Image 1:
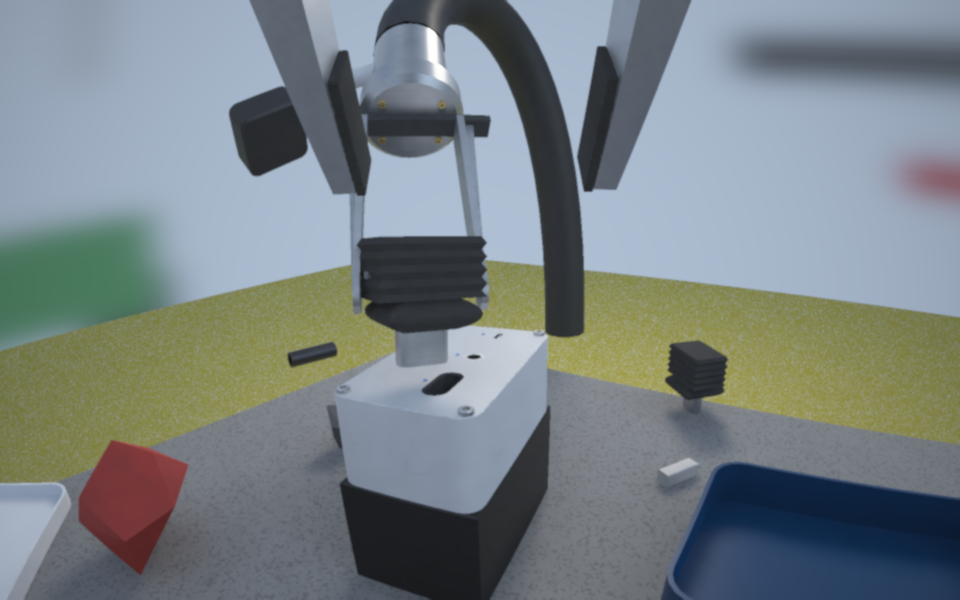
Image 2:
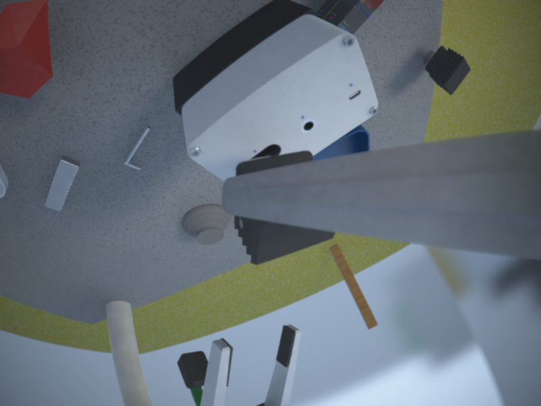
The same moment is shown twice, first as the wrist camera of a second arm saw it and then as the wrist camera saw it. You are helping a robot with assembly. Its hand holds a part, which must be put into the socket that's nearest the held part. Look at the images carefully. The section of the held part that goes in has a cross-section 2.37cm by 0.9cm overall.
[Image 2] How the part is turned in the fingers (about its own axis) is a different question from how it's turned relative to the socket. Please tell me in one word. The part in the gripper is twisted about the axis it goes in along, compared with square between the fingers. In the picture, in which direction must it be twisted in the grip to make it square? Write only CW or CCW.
CW
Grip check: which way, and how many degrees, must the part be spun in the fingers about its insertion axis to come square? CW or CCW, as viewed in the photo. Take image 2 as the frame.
CW 18°
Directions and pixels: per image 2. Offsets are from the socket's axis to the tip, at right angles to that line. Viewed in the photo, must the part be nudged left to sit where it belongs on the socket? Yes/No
No
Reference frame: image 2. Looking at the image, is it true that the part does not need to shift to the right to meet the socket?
No
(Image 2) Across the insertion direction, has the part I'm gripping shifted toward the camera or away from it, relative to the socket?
It has shifted toward the camera.
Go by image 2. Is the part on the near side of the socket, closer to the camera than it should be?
Yes
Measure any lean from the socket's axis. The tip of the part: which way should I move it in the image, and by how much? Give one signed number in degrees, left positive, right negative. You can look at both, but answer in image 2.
-7°
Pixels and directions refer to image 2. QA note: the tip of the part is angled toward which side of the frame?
Left
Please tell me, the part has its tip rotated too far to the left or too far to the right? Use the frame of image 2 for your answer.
Too far to the left.
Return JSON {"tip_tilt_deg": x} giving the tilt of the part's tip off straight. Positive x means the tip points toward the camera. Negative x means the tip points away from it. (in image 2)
{"tip_tilt_deg": -4}
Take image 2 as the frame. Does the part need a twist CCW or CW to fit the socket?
It needs a 40° twist CCW.
